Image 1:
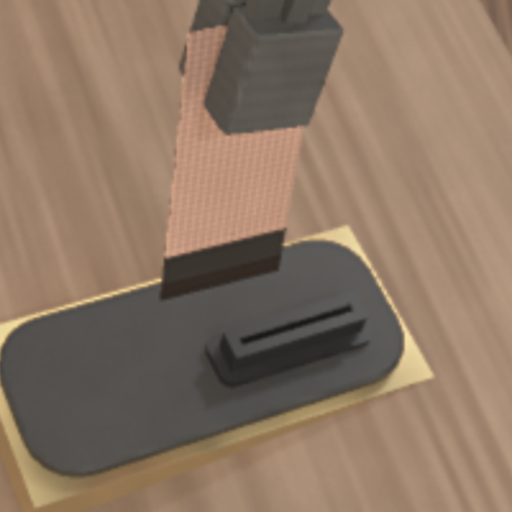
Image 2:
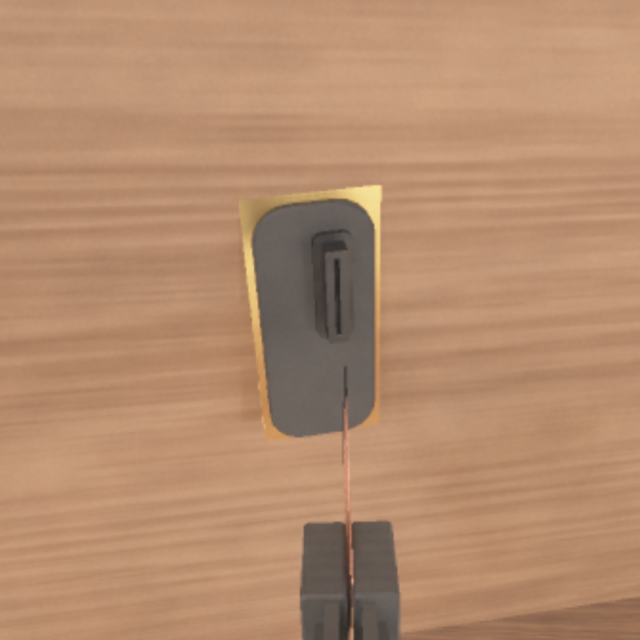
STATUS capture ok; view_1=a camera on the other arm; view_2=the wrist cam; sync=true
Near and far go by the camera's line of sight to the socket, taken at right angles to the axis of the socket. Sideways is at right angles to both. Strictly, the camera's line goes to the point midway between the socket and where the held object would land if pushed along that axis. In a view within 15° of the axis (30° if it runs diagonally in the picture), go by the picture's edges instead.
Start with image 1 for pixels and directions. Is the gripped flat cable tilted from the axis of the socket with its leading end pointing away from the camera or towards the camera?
towards
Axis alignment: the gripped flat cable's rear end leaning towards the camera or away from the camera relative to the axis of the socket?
away
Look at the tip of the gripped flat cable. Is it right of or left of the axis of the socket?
left
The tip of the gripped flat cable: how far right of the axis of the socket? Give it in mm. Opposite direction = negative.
-14.1
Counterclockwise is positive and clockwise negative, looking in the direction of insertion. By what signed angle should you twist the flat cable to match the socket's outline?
+2°
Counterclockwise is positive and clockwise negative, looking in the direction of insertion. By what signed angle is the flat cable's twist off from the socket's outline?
-2°
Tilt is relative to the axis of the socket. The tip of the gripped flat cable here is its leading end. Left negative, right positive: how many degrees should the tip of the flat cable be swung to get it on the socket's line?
-8°
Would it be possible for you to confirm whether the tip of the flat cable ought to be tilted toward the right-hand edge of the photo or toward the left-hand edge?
It ought to be tilted toward the left-hand edge.
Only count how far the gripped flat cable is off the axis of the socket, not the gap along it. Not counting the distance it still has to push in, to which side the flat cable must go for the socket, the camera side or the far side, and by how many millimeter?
To the far side, 9.9 mm.
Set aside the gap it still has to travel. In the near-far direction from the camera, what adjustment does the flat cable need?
Move it farther from the camera.
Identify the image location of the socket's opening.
(297, 323)
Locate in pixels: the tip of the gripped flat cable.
(220, 284)
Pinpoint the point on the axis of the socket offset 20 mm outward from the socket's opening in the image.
(323, 260)
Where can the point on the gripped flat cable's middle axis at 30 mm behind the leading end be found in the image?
(239, 149)
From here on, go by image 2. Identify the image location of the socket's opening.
(338, 298)
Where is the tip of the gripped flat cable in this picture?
(344, 401)
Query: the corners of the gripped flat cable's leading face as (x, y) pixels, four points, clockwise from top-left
(344, 367), (346, 367), (344, 432), (342, 432)
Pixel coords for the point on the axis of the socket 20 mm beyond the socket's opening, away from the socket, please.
(356, 347)
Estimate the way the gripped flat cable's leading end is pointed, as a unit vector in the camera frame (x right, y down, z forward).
[0.00, -0.56, 0.83]
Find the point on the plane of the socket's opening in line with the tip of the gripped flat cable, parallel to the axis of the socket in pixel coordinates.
(330, 357)
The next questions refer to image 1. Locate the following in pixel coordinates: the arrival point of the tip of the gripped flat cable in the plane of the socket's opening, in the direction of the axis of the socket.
(201, 338)
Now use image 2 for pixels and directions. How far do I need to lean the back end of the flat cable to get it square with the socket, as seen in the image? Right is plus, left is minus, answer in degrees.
10°
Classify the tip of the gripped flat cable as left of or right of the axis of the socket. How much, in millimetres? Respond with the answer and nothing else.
left, 6.3 mm
